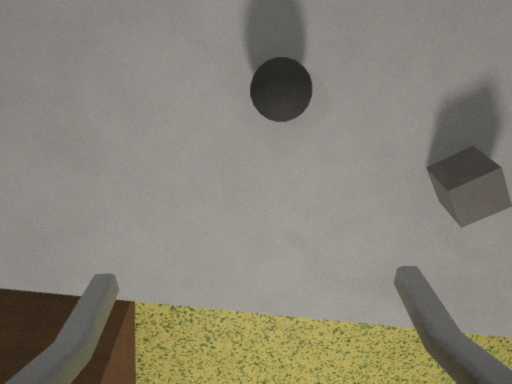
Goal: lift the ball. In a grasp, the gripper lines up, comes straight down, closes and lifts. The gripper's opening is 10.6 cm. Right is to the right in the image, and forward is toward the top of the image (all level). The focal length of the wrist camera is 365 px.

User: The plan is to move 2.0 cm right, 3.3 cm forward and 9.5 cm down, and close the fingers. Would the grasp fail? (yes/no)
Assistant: yes

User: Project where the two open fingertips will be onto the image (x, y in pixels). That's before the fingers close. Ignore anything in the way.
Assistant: (194, 117) and (382, 112)

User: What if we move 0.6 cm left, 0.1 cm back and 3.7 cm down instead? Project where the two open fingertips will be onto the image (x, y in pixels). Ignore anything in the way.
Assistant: (130, 227) and (355, 222)

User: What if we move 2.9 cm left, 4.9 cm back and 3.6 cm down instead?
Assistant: (102, 302) and (300, 297)

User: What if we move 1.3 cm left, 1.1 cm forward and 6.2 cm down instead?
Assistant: (125, 180) and (332, 175)

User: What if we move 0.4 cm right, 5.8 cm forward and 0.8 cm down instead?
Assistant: (104, 132) and (434, 125)

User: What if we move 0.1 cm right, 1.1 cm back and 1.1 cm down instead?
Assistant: (133, 284) and (383, 278)

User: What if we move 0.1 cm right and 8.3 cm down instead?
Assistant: (163, 179) and (346, 174)

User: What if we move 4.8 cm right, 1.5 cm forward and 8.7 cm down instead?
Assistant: (244, 152) and (431, 147)
